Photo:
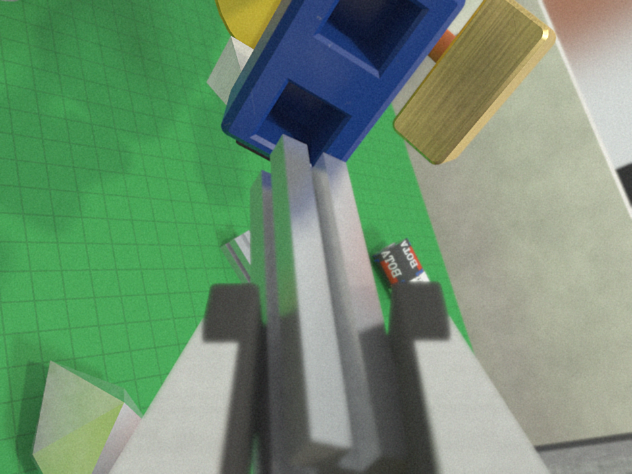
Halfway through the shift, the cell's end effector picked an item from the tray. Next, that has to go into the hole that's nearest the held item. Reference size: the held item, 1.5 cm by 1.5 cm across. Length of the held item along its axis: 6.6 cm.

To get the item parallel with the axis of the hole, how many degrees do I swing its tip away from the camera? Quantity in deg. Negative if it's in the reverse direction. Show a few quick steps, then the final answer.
If it were straight, the item would be seen about 32° from end-on
It's seen about 35° from end-on
Its back end leans 35 - 32 = 3° further from the camera, so its tip points nearer to the camera
Answer: 3
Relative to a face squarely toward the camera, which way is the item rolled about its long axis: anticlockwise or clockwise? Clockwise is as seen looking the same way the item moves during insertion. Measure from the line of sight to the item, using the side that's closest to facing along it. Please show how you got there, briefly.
Across its tip, its midline runs from [265, 162] to [327, 188]
Square to the camera, that would run from [262, 180] to [332, 171]
So it's rolled about 35° clockwise
Answer: clockwise
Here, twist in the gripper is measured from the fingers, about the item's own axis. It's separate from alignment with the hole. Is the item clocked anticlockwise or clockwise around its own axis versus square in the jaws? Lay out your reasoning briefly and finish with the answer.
Across its tip, its midline runs from [265, 162] to [327, 188]
Square in the fingers, that would run from [261, 178] to [332, 173]
So it's rolled about 31° clockwise
Answer: clockwise
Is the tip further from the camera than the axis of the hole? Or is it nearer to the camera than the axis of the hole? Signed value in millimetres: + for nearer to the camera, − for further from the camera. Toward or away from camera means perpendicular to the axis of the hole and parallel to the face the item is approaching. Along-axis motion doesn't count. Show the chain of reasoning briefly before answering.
Tip at [297, 175], hole at [300, 126]
Gap along the axis ≈ 21.9 mm
Pushed straight in, it lands at [299, 128]
Its miss has a component of 1.2 px further from the camera
Scale that way ≈ 3.74 px/mm
Offset = 1.2 / 3.74 = 0.3 mm
Answer: -0.3
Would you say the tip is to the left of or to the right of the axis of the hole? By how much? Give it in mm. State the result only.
left, 0.2 mm
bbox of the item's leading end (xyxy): [249, 134, 345, 213]
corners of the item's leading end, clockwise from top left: [282, 134], [345, 162], [310, 213], [249, 188]
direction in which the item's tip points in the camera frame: [-0.09, -0.65, 0.75]
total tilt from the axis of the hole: 6°
